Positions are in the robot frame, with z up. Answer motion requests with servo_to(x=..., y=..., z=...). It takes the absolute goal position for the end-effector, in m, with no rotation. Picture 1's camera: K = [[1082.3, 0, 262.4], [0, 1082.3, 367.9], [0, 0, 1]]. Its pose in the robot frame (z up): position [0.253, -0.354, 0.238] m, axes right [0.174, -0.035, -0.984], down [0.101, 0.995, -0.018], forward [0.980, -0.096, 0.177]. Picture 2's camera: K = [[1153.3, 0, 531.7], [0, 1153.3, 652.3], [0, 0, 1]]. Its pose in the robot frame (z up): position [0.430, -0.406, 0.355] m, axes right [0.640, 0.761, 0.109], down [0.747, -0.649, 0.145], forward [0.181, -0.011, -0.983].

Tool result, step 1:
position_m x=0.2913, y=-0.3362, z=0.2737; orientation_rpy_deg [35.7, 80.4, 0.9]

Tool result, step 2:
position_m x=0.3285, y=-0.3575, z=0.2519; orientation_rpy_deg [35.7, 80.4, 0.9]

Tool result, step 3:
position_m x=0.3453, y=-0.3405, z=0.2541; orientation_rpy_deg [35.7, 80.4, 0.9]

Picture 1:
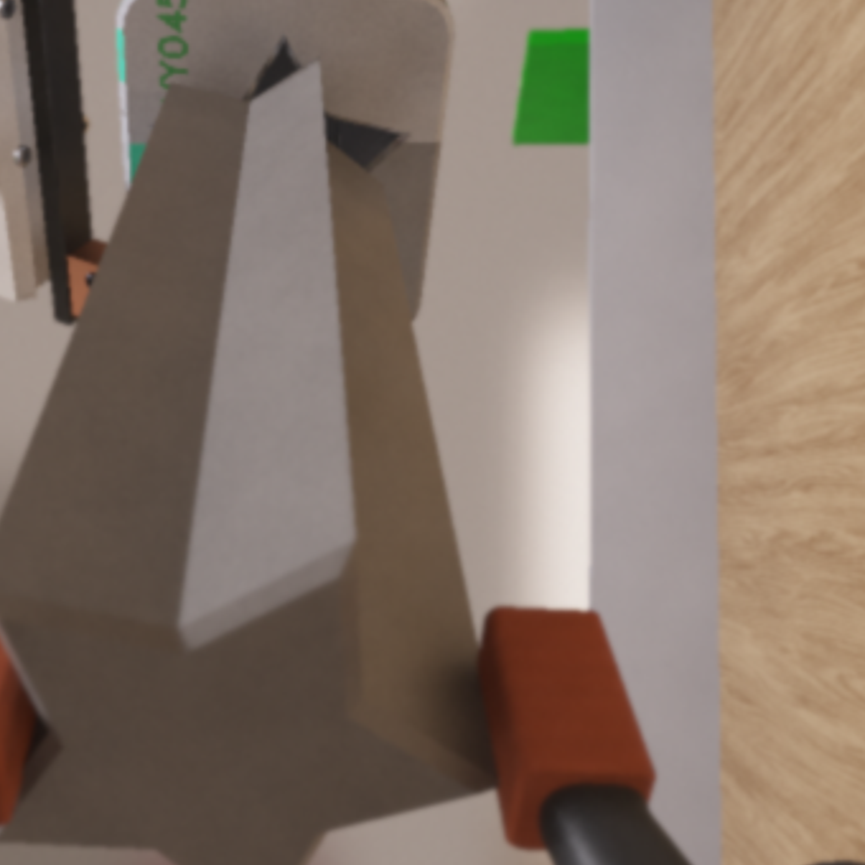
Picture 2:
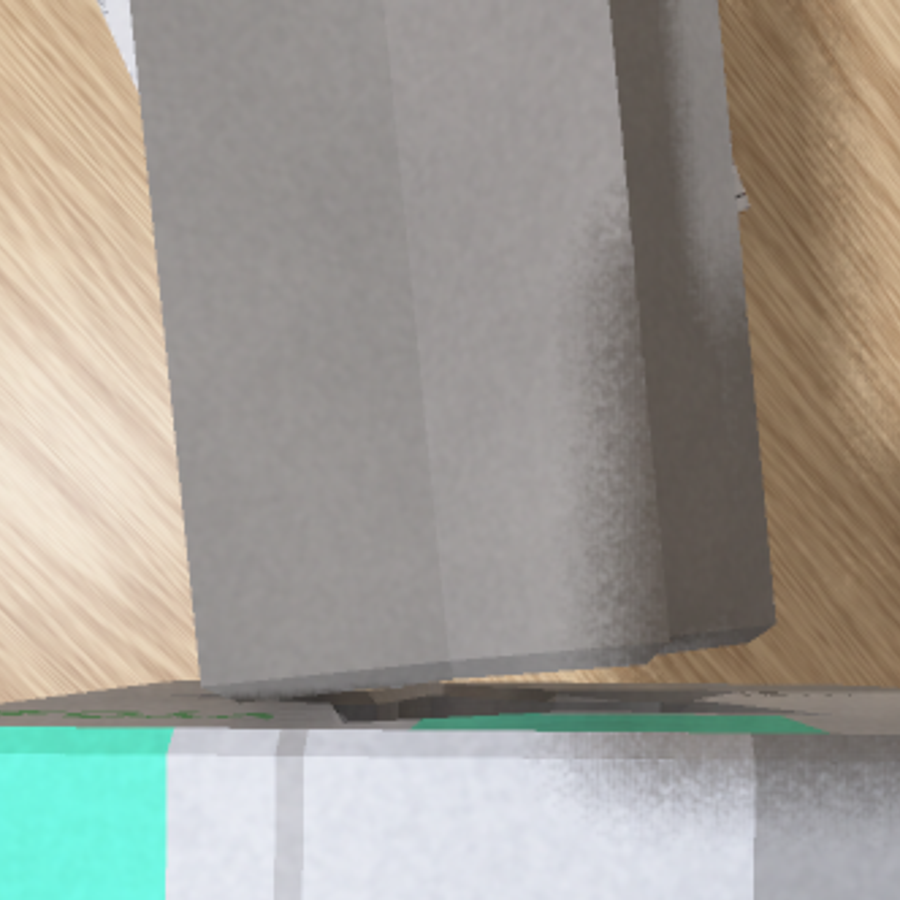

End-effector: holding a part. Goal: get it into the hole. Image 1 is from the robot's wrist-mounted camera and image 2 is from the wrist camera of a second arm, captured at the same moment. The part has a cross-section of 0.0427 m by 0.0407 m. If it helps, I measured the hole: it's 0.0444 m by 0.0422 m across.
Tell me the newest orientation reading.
[35.7, 80.4, 0.9]
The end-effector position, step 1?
x=0.2913, y=-0.3362, z=0.2737
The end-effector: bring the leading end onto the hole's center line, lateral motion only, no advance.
servo_to(x=0.3468, y=-0.3394, z=0.2514)
